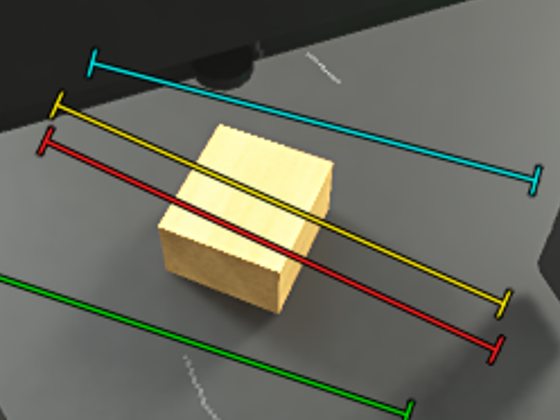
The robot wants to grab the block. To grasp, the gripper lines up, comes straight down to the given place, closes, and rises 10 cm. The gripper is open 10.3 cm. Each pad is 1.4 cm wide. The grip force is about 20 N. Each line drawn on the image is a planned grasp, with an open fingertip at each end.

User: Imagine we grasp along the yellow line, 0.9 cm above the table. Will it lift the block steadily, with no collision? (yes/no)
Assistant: yes
